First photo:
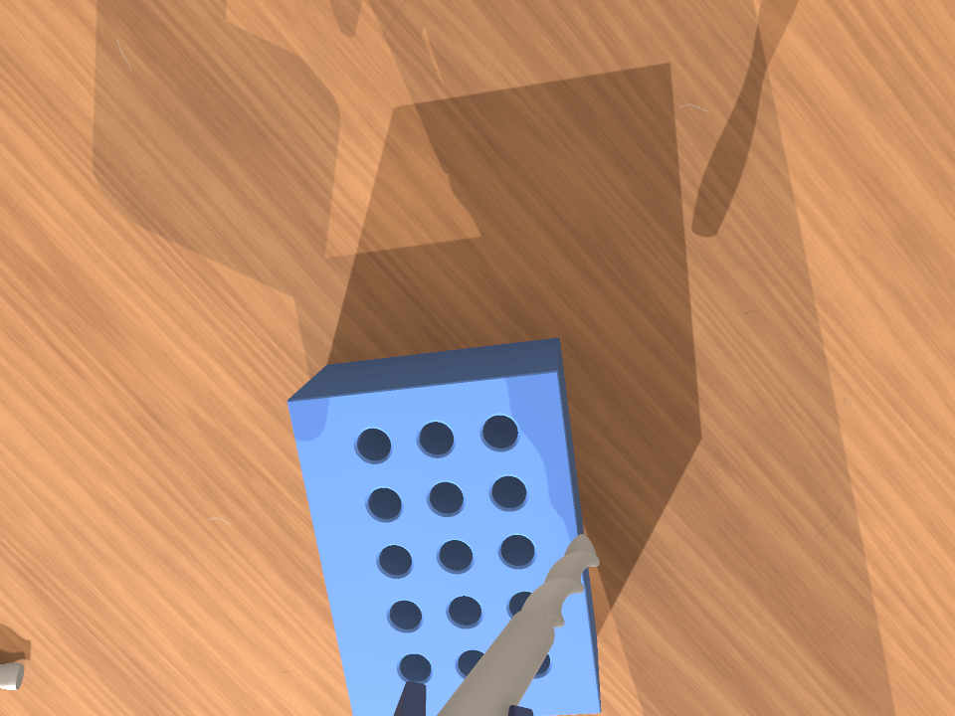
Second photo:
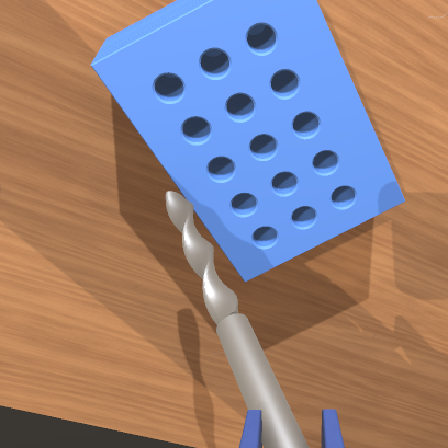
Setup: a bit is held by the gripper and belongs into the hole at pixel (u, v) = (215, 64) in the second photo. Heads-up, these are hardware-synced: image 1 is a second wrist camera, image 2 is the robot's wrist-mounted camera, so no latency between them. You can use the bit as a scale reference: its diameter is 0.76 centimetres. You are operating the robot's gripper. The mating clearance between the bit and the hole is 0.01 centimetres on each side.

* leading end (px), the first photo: [587, 550]
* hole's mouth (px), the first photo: [473, 665]
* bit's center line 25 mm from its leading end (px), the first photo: [564, 583]
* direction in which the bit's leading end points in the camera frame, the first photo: [0.30, -0.03, 0.95]
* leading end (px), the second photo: [175, 197]
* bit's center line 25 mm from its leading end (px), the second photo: [199, 250]
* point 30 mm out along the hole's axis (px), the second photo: [220, 99]
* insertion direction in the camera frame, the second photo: [-0.18, -0.46, 0.87]
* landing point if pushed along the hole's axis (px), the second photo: [175, 194]
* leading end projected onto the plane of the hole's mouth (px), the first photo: [586, 545]
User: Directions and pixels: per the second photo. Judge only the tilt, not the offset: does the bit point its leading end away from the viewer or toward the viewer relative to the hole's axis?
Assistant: toward
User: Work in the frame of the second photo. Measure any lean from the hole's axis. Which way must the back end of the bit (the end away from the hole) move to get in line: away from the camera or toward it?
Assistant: Toward it
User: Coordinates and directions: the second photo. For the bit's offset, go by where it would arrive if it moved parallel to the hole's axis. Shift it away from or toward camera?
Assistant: Toward
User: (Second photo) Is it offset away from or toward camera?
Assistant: Away
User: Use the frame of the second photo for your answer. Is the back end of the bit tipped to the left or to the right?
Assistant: right
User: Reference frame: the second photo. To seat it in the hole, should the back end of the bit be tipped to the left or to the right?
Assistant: left
